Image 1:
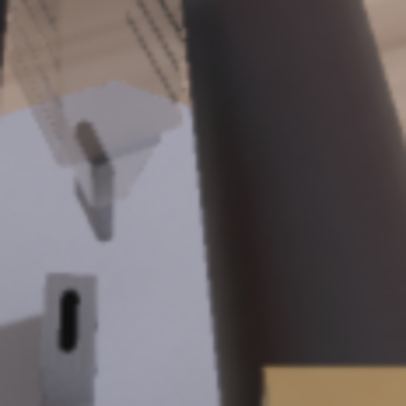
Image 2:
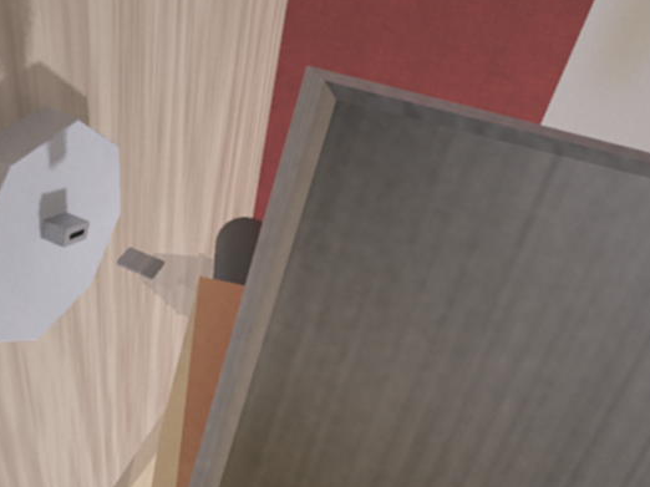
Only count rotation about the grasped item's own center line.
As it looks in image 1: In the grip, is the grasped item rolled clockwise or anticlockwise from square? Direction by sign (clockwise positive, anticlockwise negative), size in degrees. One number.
-23.1
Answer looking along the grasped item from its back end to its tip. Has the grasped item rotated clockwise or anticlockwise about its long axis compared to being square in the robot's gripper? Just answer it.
anticlockwise
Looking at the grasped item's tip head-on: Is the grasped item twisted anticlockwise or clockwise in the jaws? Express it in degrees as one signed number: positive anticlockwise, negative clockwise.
-23.1
